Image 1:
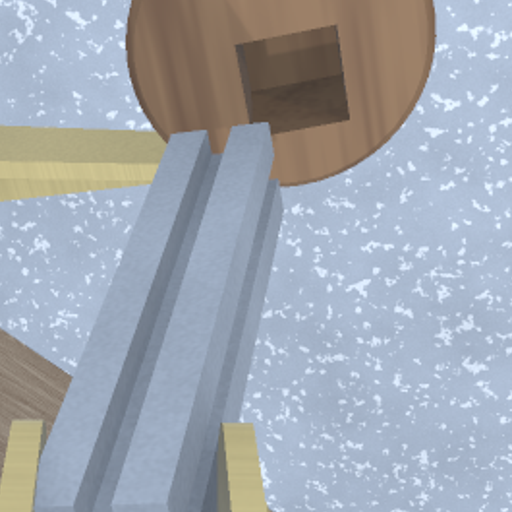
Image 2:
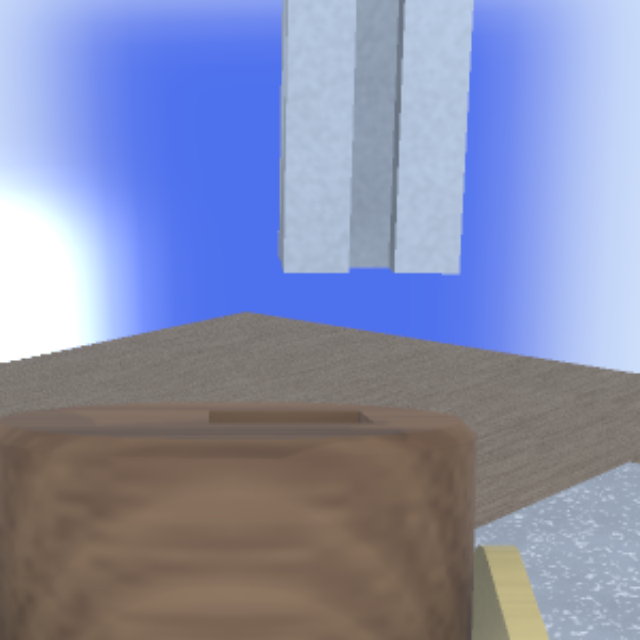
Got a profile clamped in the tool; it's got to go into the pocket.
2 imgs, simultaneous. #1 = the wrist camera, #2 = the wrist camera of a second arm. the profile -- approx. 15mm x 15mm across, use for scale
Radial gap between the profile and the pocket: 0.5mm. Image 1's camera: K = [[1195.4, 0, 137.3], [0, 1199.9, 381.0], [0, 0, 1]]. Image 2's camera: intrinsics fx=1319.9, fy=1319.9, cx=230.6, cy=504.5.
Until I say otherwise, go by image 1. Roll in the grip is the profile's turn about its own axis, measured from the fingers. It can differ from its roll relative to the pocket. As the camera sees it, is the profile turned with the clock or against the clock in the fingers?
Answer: against

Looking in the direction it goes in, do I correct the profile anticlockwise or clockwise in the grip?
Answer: clockwise

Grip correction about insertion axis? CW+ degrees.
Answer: +14°

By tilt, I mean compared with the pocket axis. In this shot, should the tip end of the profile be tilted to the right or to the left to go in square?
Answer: It should be tilted to the left.

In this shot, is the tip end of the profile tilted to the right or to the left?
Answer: It's tilted to the right.

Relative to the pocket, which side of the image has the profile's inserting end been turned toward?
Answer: Right

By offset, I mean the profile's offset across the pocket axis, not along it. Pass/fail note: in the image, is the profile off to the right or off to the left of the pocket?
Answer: Off to the left

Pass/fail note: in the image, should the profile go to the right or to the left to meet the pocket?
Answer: To the right

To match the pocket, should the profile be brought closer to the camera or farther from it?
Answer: Closer

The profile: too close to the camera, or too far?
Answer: Too far
